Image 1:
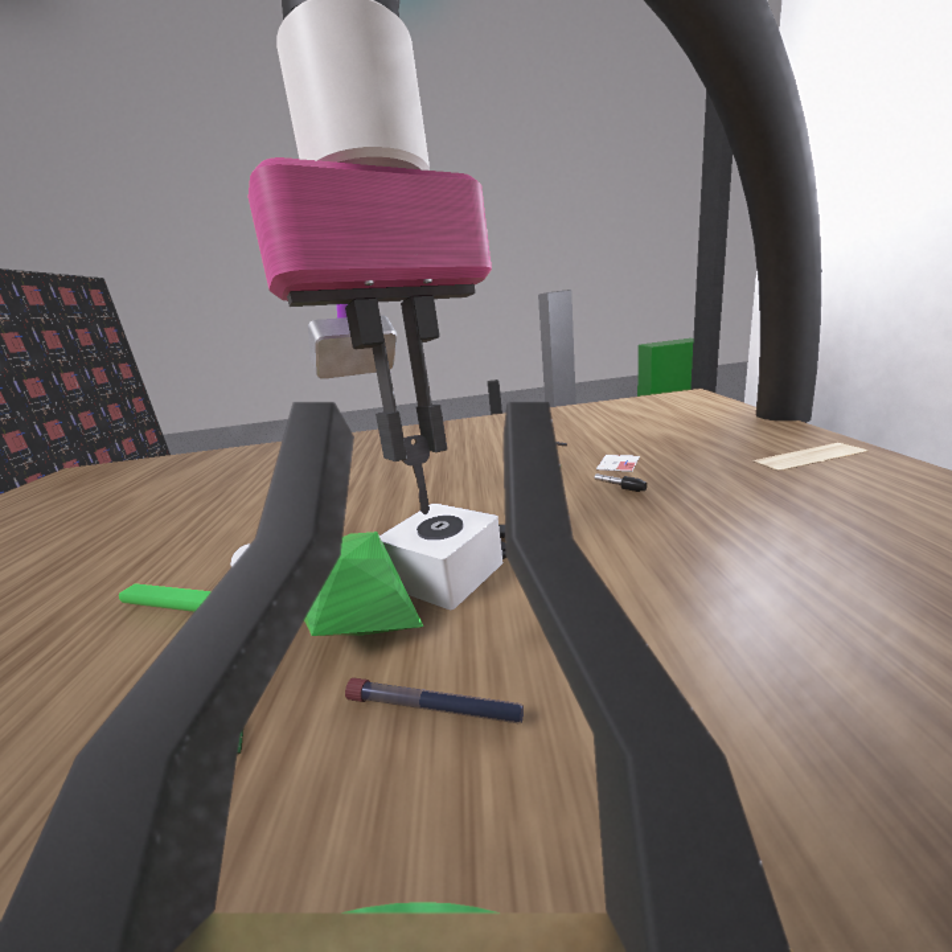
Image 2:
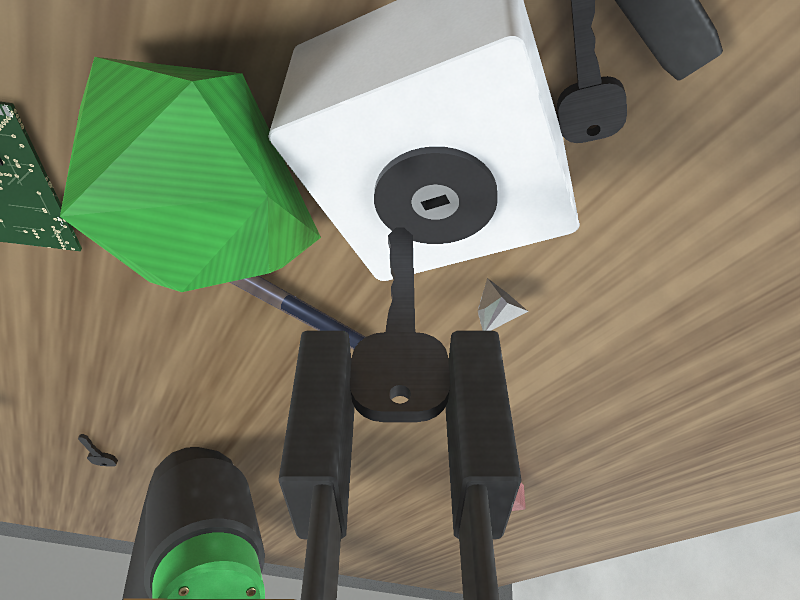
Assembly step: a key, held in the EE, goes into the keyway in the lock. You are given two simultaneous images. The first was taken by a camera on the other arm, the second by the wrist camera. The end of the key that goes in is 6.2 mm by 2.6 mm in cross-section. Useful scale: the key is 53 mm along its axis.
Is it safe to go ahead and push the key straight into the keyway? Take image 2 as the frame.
Not yet. Tilt the key's back end 2.7° left and 7.3° away from the camera, pivoting on its leading end. Turn it 24.8° counterclockwise, as seen from its back end. Move the key 8.5 mm right and 0.5 mm away from the camera. Then slide it straight in.
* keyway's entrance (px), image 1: (439, 525)
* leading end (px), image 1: (425, 514)
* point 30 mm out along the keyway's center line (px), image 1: (433, 484)
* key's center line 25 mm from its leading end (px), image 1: (419, 477)
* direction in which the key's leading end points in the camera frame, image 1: [0.14, 0.97, 0.22]
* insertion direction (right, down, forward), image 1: [0.12, 0.93, 0.35]
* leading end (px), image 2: (399, 231)
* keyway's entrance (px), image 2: (435, 202)
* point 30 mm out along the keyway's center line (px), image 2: (433, 295)
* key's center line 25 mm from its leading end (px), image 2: (400, 306)
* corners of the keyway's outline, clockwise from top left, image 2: (420, 201), (445, 194), (450, 203), (425, 210)
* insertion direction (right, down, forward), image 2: [0.05, -0.80, 0.60]
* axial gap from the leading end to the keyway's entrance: 11.1 mm
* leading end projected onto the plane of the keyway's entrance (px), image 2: (402, 199)
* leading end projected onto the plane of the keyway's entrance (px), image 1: (428, 529)
